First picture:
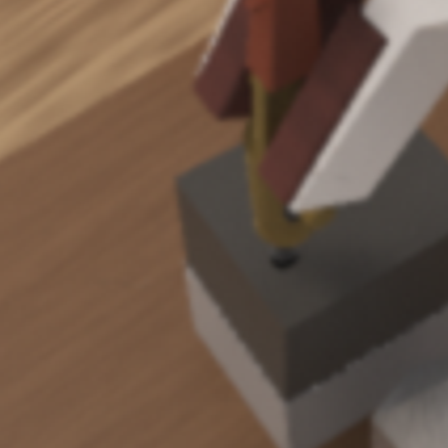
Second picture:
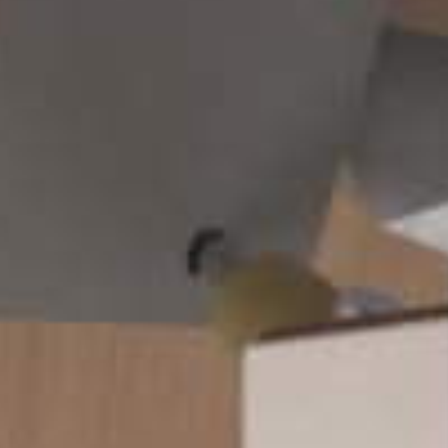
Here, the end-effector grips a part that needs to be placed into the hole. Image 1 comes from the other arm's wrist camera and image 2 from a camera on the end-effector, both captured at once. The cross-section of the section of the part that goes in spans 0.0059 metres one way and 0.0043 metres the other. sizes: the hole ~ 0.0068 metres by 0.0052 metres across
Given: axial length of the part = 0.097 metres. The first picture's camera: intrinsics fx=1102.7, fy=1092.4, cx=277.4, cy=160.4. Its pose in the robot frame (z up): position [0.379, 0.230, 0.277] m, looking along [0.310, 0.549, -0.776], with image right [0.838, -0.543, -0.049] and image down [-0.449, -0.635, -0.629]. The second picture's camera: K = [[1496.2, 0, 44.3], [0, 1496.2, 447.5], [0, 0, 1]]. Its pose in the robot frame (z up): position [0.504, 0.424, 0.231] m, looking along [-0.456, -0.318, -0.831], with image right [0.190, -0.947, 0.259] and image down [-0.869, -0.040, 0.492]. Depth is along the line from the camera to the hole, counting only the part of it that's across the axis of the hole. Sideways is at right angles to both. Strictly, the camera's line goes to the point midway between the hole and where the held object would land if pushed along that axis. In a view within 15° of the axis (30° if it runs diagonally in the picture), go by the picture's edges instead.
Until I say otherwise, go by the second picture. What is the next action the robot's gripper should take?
It's lined up and straight, so slide it straight in.

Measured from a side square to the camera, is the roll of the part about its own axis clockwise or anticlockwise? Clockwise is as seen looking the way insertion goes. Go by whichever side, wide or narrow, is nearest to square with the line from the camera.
anticlockwise
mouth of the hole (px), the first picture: (284, 257)
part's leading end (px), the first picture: (284, 252)
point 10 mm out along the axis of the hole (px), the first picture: (284, 234)
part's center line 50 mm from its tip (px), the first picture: (284, 114)
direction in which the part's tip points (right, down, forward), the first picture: [0.01, 0.58, 0.82]
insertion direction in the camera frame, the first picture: [0.01, 0.58, 0.82]
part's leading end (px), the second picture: (215, 260)
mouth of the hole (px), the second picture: (207, 253)
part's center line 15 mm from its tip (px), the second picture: (272, 313)
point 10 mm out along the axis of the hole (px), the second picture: (244, 287)
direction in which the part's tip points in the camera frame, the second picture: [-0.33, -0.49, 0.80]
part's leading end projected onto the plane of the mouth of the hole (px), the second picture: (207, 253)
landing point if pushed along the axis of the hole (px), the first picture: (284, 257)
